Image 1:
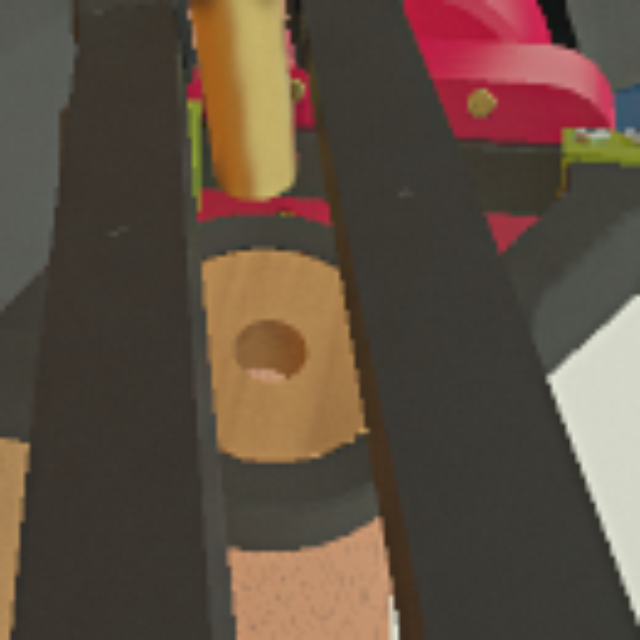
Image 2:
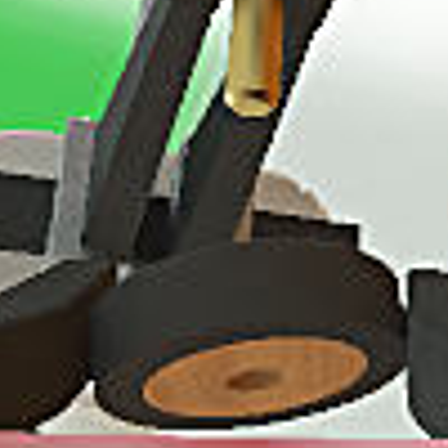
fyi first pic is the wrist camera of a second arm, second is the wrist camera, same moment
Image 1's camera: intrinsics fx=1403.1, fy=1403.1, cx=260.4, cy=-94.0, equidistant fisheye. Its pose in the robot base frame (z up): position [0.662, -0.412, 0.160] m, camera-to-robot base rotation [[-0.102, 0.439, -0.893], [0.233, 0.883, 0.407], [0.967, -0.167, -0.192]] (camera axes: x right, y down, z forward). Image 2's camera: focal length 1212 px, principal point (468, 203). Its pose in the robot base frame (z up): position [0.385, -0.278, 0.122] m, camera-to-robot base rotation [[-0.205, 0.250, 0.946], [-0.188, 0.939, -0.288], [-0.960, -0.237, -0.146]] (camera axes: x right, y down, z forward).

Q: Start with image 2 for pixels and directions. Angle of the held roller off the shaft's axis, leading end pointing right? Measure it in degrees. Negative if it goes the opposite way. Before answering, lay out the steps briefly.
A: Leading end at (248, 303)
10 mm back along its center line: (256, 374)
If it were straight, that would be at (242, 376)
The difference has a component of 13.5 px right
At about 7.77 px/mm, that's 13.5 / 7.77 = 1.7 mm
Its back end leans asin(1.7 / 10) = 10° that way, so its leading end points left
Answer: -10

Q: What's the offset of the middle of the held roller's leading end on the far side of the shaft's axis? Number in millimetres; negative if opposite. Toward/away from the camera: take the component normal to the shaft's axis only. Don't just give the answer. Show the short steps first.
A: Image 2: leading end at (248, 303), shaft at (251, 108)
Image 1: leading end at (270, 350), shaft at (257, 178)
Let g be the gap along the axis, d the offset away from image 2's camera, and s the offset to the right in image 2
s ≈ 1.5 mm
In image 2 it looks 26.1 mm out along the axis: 0.89 g + 0.46 d = 26.1
In image 1 it looks 19.5 mm out along the axis: 0.71 g + 0.69 d - 0.14 s = 19.5
Solving: g = 31.1 mm, d = -3.4 mm
Answer: -3.4

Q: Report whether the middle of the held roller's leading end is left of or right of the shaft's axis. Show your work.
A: Leading end at (248, 303), shaft at (251, 108)
Gap along the axis ≈ 31.1 mm
Pushed straight on, it lands at (262, 98)
Its miss has a component of 10.8 px right
Scale that way ≈ 7.0 px/mm
Offset = 10.8 / 7.0 = 1.5 mm
Answer: Right

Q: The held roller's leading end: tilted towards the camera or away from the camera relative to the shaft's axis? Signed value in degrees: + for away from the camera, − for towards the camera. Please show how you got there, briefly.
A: If it were straight, the held roller would be seen about 72° from end-on
It's seen about 68° from end-on
Its back end leans 72 - 68 = 4° towards the camera, so its leading end points away from the camera
Answer: 4
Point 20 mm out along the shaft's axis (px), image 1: (273, 311)
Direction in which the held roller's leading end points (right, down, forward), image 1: [0.08, -0.77, -0.64]
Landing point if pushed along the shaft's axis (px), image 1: (245, 153)
